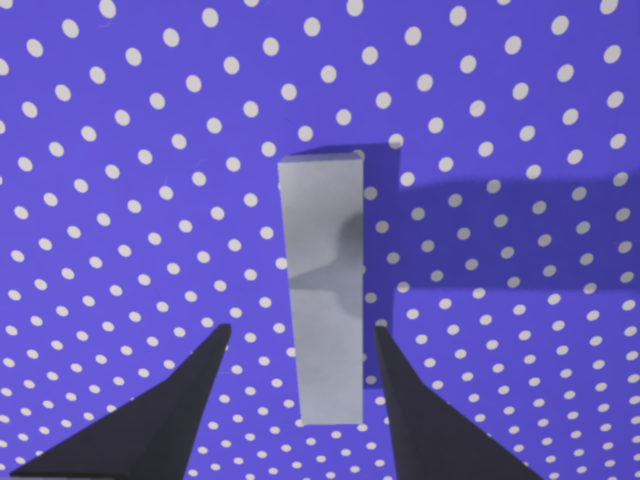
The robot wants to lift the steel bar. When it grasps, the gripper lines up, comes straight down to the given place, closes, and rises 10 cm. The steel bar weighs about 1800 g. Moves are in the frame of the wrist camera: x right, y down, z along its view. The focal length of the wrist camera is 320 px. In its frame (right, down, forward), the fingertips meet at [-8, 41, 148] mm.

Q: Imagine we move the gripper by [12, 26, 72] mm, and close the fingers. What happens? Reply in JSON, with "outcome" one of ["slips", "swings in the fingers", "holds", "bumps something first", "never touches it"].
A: {"outcome": "swings in the fingers"}

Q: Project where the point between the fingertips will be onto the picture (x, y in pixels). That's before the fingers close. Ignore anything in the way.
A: [325, 337]

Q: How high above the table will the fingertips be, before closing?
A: 8 mm

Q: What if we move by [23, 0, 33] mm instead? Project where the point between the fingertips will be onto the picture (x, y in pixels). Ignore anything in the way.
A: [346, 312]

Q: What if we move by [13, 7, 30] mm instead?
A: [328, 326]

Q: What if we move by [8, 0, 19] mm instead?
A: [319, 319]

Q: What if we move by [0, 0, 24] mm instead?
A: [304, 316]

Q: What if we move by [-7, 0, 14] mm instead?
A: [290, 321]

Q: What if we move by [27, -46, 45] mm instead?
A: [351, 232]

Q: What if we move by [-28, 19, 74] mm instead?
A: [268, 326]

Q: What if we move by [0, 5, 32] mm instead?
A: [305, 322]
